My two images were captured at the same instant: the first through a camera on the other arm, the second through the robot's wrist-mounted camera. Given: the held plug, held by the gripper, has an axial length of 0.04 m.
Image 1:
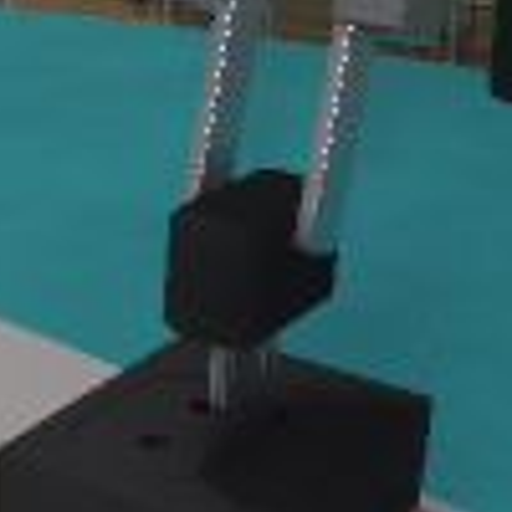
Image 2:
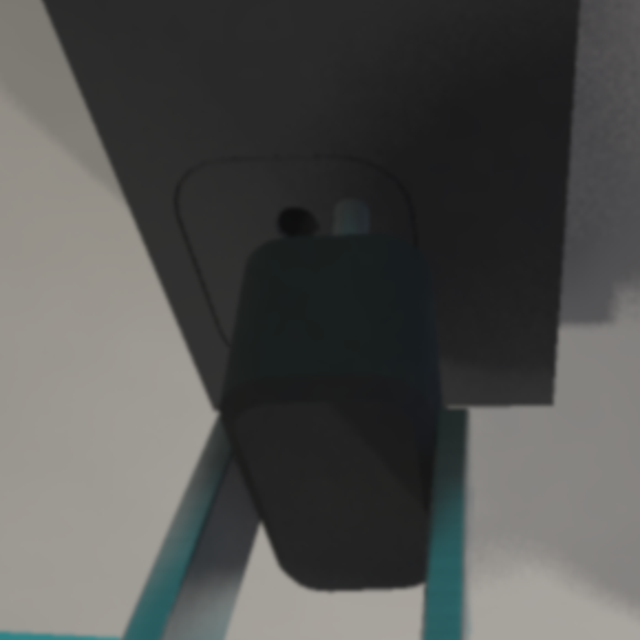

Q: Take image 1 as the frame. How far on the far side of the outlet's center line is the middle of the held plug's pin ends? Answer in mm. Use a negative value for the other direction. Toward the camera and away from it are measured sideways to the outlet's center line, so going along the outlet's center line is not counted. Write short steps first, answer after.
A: Image 1: tip at [242, 387], outlet at [179, 422]
Image 2: tip at [361, 268], outlet at [309, 276]
Let g be the gap along the axis, d the offset away from image 1's camera, and s the offset to the right in image 1
s ≈ 12.3 mm
In image 1 it looks 7.7 mm out along the axis: 0.89 g + 0.46 d - 0.01 s = 7.7
In image 2 it looks -2.5 mm out along the axis: 0.69 g - 0.5 d - 0.52 s = -2.5
Solving: g = 7.5 mm, d = 2.5 mm
Answer: 2.5
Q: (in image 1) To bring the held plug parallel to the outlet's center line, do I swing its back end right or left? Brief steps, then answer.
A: Tip at [242, 387]
30 mm back along its center line: [256, 247]
If it were straight, that would be at [250, 246]
The difference has a component of 5.6 px right
At about 5.18 px/mm, that's 5.6 / 5.18 = 1.1 mm
Its back end leans asin(1.1 / 30) = 2° that way, so its tip points left
Answer: left
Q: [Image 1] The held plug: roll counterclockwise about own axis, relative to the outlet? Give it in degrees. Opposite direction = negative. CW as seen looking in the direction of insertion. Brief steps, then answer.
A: Across its tip, its midline runs from [233, 384] to [251, 390]
Matched to the outlet, that would run from [233, 384] to [251, 390]
So it's rolled about 0°
Answer: 0
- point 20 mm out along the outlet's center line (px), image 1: [183, 331]
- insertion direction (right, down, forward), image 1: [0.03, 0.88, 0.47]
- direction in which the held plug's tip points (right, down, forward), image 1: [-0.01, 0.88, 0.48]
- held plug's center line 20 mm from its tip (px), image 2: [354, 375]
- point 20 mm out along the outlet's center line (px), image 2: [293, 376]
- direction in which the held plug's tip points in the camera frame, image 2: [-0.02, -0.81, 0.59]
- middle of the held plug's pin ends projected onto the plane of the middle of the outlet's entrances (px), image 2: [365, 231]
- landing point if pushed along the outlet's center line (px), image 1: [240, 420]
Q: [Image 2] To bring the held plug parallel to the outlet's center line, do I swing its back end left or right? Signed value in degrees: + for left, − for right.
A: 1
